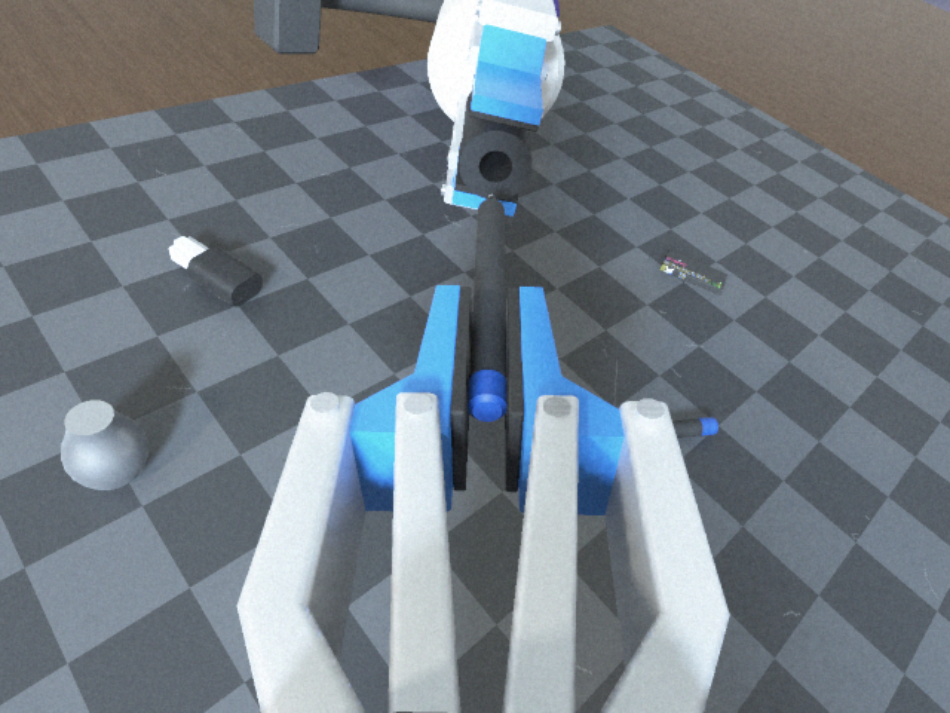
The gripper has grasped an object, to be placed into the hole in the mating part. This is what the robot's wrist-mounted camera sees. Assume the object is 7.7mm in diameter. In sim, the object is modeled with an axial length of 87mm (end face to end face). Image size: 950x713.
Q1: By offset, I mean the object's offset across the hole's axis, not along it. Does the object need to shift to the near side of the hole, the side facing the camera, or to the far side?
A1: far
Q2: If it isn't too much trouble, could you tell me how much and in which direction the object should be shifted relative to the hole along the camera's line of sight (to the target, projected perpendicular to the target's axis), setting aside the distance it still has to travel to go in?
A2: 1 mm away from the camera
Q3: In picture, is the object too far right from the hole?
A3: No
